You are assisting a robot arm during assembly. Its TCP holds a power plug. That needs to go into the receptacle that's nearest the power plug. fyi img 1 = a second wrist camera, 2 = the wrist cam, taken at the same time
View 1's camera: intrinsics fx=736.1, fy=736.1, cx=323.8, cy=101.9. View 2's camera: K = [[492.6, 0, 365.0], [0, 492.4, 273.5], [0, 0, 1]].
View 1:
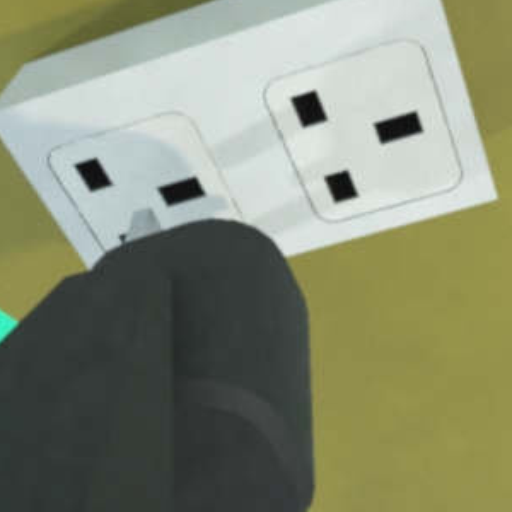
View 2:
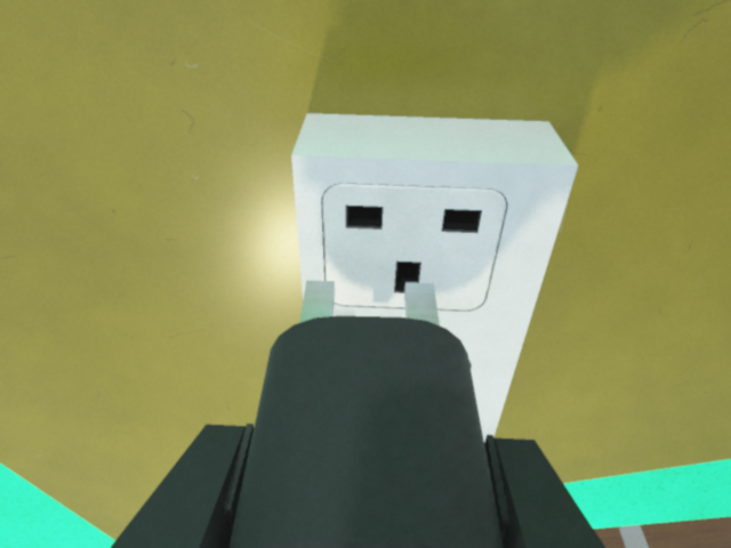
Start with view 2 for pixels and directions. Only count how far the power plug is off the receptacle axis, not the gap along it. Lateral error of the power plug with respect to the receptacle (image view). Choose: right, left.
Left
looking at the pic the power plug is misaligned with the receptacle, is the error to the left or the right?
to the left
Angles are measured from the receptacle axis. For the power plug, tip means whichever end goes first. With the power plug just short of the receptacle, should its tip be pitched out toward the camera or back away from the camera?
Back away from the camera
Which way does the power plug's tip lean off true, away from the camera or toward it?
Toward
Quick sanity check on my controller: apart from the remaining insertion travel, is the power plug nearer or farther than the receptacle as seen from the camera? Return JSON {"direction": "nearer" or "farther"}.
{"direction": "farther"}
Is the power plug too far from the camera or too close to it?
Too far from the camera, by 11.3 mm.
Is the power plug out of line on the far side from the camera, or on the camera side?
On the far side from the camera, 11.3 mm.
